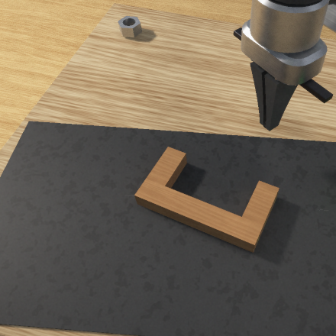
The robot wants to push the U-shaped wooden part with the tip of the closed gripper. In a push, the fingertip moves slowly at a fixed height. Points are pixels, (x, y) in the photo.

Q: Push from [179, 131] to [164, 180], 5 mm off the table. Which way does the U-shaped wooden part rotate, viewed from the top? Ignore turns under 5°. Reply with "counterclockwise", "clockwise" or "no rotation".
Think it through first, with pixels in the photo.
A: In the photo, it goes mostly down.
The center of mass is at [204, 202].
The push's line passes left of the center of mass.
Pushing down, left of the center of mass, turns it counterclockwise.
Answer: counterclockwise
